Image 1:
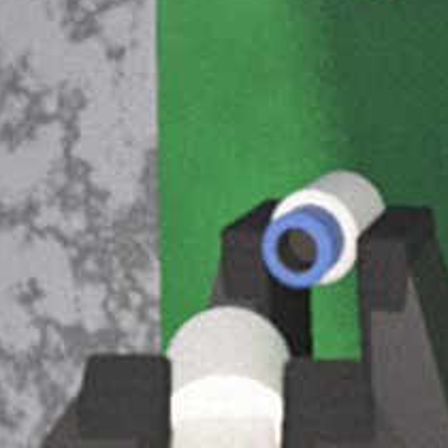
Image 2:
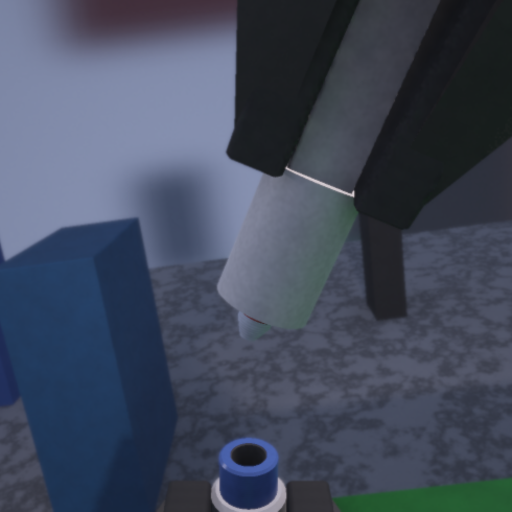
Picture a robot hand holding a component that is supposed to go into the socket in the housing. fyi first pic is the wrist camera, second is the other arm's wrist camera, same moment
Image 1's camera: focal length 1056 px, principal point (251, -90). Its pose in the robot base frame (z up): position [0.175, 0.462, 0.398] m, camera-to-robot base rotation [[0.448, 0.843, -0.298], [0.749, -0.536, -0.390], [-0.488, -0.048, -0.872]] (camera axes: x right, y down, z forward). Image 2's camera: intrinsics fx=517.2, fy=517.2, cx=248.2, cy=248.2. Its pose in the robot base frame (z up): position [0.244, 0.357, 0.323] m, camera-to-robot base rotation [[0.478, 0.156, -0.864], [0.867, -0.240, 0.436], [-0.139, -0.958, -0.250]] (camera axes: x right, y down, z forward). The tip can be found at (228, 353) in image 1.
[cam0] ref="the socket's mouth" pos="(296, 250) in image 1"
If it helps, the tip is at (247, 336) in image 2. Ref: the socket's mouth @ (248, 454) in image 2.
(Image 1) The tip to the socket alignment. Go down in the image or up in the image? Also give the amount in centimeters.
0.6 cm up
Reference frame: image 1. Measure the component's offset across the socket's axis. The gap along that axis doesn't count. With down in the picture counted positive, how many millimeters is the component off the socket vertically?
6 mm
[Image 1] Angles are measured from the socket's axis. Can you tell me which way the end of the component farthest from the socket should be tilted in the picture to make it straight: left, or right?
Left
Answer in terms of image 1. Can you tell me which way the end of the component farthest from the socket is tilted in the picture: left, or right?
Right
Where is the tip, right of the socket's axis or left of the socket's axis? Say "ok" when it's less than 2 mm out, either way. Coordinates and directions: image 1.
ok
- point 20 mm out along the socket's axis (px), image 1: (241, 291)
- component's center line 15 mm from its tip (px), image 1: (226, 408)
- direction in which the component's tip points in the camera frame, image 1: [-0.01, 0.05, 1.00]
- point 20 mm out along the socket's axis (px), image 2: (248, 345)
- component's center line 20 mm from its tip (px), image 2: (302, 211)
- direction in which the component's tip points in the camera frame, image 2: [-0.37, 0.89, 0.25]
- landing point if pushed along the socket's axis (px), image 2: (247, 477)
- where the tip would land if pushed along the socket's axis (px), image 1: (296, 293)
